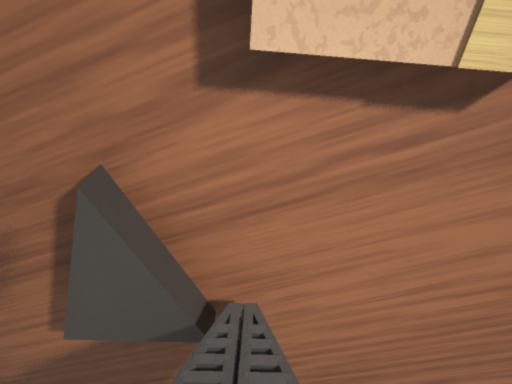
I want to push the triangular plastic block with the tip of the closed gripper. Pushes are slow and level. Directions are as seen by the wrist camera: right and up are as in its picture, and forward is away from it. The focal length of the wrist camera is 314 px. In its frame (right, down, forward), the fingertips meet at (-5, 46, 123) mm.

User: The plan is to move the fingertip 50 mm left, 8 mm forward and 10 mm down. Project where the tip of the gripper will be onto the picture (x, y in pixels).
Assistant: (125, 326)

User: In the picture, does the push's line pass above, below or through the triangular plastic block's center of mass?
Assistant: Below it

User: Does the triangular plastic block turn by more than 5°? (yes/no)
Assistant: yes
